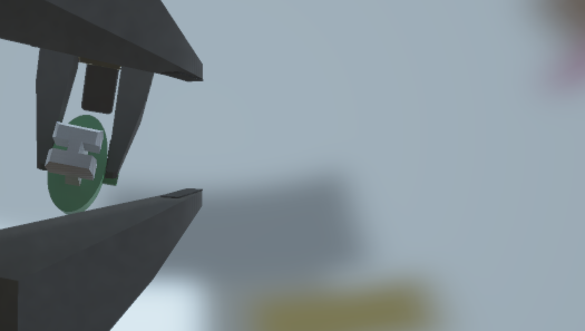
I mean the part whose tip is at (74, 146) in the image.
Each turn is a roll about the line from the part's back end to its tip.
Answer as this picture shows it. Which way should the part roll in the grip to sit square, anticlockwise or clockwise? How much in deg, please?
4 deg anticlockwise
